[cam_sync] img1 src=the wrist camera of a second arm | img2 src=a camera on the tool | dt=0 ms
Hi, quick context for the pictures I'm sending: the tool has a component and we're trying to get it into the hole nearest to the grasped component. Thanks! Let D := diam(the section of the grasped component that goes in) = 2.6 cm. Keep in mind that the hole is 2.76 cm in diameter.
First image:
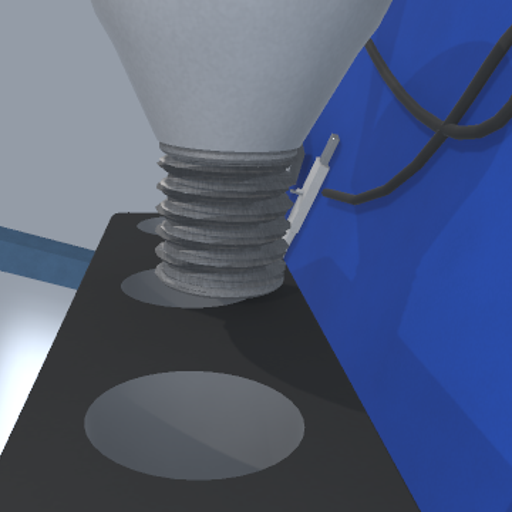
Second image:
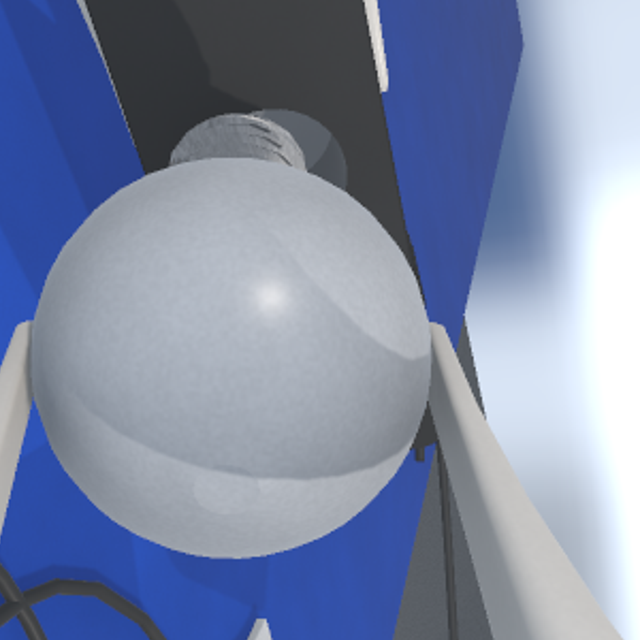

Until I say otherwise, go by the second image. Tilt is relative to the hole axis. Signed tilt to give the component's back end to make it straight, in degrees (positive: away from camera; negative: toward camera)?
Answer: +2°

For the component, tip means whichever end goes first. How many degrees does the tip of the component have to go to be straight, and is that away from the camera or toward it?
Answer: 2°, toward the camera

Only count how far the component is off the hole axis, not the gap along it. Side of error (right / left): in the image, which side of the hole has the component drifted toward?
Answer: Left

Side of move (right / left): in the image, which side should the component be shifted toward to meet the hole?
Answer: Right

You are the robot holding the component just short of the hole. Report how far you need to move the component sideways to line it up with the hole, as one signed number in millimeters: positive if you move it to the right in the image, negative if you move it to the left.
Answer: +6 mm

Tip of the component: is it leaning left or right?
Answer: Right.

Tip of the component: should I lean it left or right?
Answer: Left.

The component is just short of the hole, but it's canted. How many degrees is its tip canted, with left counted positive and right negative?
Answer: -2°

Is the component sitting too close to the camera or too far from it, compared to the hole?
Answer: Too close

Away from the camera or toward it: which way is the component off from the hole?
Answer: toward
